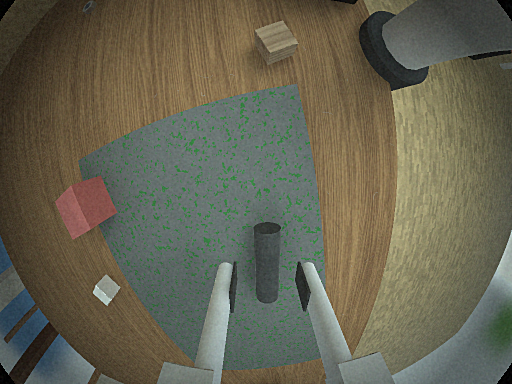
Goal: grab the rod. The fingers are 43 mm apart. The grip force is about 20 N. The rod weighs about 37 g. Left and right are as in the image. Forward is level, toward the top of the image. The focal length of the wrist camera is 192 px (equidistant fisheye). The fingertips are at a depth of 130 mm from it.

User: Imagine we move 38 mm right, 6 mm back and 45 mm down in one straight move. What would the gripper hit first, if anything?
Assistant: The rod
